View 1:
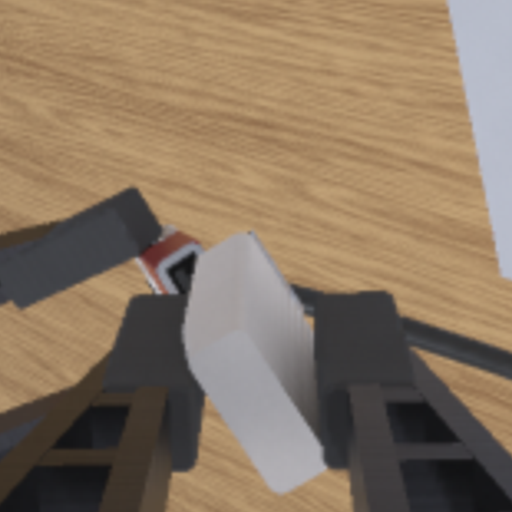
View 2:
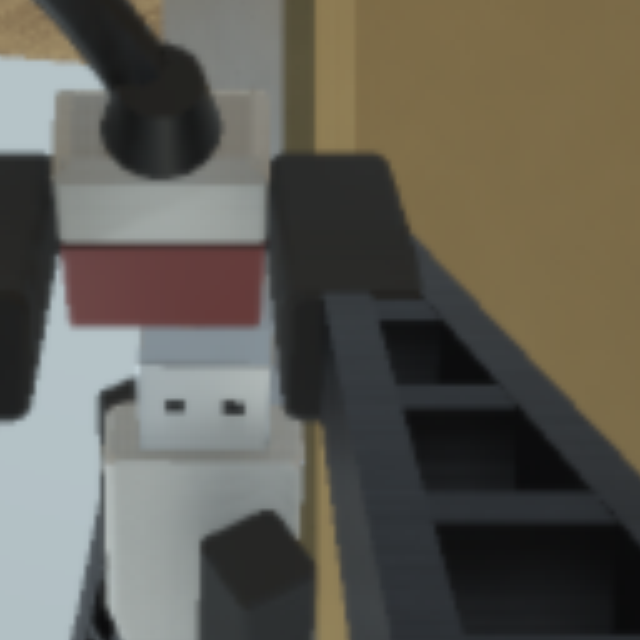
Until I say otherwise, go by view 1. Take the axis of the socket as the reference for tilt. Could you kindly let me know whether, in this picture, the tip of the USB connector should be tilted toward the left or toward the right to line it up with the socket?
The tip should be tilted toward the left.

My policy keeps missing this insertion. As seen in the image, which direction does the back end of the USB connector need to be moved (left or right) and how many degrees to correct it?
Right, 14 degrees

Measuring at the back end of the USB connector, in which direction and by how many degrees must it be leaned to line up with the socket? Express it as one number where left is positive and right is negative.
-14°

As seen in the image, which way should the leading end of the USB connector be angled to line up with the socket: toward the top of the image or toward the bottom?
bottom

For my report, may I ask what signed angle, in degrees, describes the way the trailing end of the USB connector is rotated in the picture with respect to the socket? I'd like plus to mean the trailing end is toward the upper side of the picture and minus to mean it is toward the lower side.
-9°

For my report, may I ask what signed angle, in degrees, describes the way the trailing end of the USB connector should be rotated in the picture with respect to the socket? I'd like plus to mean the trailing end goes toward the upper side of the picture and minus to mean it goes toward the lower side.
+9°

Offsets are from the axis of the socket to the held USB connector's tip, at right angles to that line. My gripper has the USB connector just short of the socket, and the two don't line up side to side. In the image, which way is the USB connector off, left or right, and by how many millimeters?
Right, 2.9 mm

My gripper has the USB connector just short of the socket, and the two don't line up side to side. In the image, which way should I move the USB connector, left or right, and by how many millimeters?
Left, 2.9 mm

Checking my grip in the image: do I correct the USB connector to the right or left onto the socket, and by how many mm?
Left, 2.9 mm

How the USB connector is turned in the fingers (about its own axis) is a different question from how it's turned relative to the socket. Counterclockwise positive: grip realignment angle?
-31°

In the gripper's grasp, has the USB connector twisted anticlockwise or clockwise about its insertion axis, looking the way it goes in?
Anticlockwise

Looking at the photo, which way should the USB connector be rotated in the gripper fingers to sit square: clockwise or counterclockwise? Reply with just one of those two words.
clockwise

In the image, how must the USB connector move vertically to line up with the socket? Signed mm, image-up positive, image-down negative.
-5.8 mm

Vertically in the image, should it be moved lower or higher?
Lower
